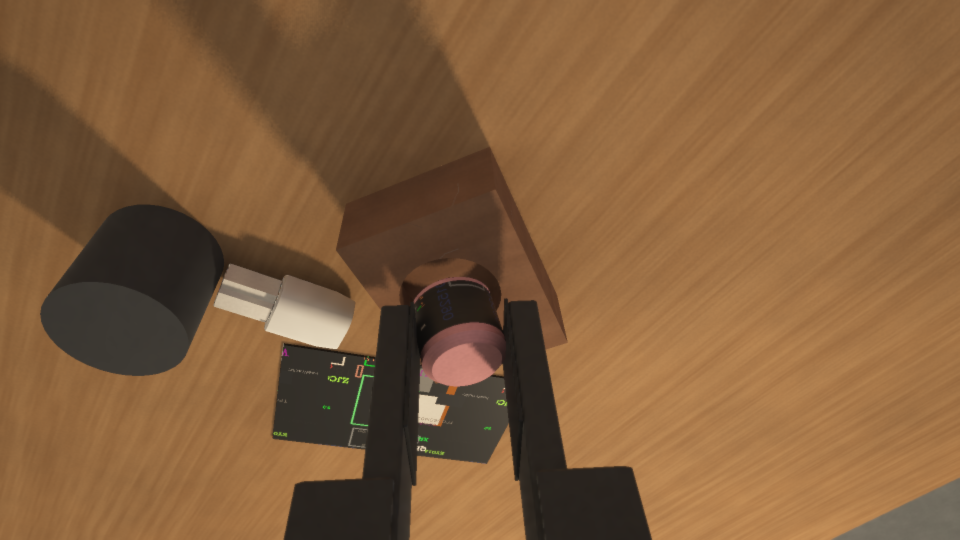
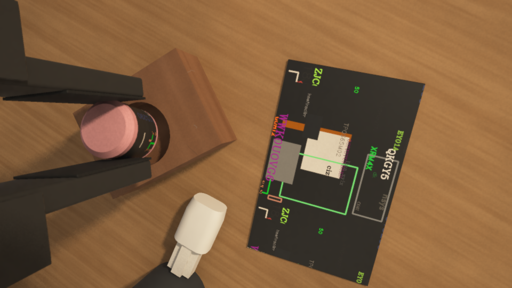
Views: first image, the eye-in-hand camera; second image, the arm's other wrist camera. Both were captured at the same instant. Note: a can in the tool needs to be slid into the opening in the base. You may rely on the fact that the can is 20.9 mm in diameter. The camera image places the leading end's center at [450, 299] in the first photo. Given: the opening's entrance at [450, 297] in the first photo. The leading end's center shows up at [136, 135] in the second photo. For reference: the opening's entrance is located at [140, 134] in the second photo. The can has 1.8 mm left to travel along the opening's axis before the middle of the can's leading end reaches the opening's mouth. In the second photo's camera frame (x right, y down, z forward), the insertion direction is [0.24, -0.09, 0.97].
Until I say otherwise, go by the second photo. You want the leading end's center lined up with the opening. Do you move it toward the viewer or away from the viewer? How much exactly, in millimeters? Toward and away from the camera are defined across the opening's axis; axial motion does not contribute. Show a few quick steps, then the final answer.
The second photo: leading end at [136, 135], opening at [140, 134]
The first photo: leading end at [450, 299], opening at [450, 297]
Let g be the gap along the axis, d the offset away from the second photo's camera, and s the offset downward in the second photo
s ≈ 0.0 mm
In the second photo it looks 1.8 mm out along the axis: 0.57 g + 0.82 d = 1.8
In the first photo it looks 0.6 mm out along the axis: 0.68 g - 0.73 d + 0.04 s = 0.6
Solving: g = 1.9 mm, d = 0.9 mm
So: 0.9 mm toward
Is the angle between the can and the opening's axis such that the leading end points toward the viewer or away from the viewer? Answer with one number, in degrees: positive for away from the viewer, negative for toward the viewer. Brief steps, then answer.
Leading end at [136, 135]
20 mm back along its center line: [105, 128]
If it were straight, that would be at [101, 138]
The difference has a component of 4.7 px toward the viewer
At about 2.43 px/mm, that's 4.7 / 2.43 = 1.9 mm
Its tail end leans asin(1.9 / 20) = 5° that way, so its leading end points away from the viewer
So: 5
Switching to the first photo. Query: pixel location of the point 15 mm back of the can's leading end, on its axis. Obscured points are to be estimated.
[462, 345]
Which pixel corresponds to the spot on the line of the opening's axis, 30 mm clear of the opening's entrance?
[452, 388]
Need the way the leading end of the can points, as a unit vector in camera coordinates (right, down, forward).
[-0.23, -0.70, 0.68]
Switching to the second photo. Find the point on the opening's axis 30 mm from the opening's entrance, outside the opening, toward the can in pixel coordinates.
[84, 140]
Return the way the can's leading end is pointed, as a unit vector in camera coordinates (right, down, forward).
[0.16, 0.09, 0.98]
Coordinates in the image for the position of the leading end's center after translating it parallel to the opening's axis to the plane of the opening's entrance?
[139, 134]
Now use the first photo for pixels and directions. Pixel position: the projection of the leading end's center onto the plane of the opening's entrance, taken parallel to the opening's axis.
[450, 295]
